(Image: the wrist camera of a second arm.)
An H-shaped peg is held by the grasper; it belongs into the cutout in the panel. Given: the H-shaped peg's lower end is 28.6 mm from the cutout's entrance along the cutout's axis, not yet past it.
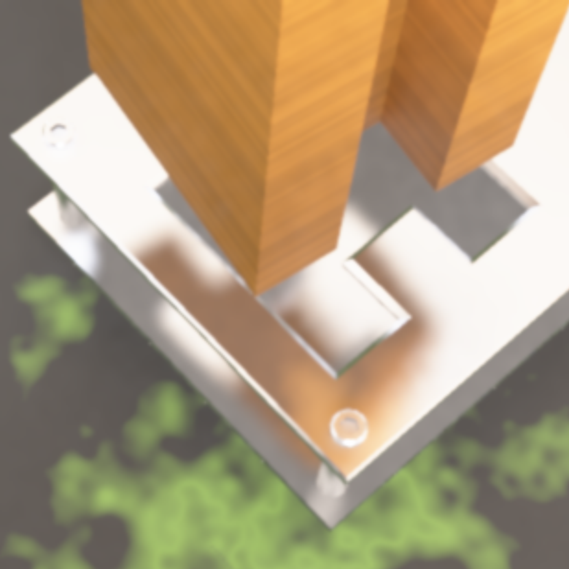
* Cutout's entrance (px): (341, 195)
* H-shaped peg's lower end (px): (298, 106)
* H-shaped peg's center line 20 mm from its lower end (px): (310, 13)
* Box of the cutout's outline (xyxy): [170, 38, 512, 366]
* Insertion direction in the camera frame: [0.01, 0.33, 0.94]
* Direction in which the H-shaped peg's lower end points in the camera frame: [0.01, 0.33, 0.94]
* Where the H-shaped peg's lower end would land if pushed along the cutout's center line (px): (285, 210)
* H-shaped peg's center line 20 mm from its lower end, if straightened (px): (310, 13)
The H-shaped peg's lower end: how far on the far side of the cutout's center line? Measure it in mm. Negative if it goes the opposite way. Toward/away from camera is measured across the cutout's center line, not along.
-4.1
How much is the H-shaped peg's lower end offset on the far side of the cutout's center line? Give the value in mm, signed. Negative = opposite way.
-4.1
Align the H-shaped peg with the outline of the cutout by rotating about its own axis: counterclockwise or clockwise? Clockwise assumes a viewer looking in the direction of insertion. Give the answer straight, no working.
Counterclockwise
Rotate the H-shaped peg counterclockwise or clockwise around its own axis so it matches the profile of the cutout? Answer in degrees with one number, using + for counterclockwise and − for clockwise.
+9
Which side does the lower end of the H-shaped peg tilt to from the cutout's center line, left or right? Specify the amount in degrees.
0 degrees
